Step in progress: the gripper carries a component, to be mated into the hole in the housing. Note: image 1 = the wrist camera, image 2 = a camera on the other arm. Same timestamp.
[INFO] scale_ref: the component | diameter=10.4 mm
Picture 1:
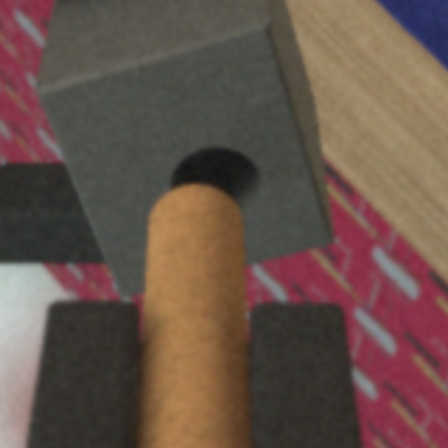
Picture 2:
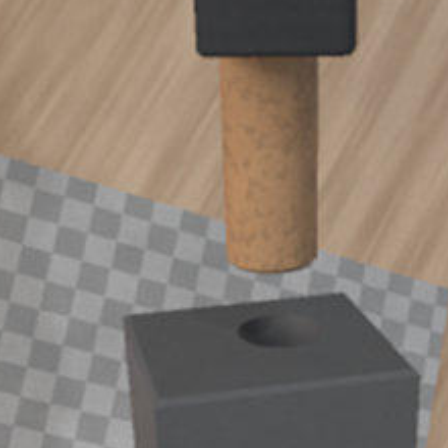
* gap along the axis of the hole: 9.3 mm
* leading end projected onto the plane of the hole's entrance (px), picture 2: [273, 337]
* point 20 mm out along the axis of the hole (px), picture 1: [217, 282]
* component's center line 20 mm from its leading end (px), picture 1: [195, 326]
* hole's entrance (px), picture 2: [281, 330]
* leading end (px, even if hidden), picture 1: [196, 223]
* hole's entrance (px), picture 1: [216, 187]
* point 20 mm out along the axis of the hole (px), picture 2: [278, 161]
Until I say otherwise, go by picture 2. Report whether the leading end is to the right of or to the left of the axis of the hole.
left
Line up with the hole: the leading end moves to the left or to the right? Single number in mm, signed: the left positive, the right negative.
-0.9
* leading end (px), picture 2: [272, 261]
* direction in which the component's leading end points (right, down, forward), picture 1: [0.02, -0.57, 0.82]
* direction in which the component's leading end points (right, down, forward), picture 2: [0.02, 0.87, 0.50]
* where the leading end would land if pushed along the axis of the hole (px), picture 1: [196, 181]
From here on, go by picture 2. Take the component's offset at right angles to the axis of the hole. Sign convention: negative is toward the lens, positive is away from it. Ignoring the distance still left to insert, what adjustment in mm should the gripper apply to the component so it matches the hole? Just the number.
2.2
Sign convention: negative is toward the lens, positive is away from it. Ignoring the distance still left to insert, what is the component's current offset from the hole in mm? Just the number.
-2.2
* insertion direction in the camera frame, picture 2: [0.02, 0.87, 0.50]
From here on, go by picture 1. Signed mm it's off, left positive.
2.3 mm
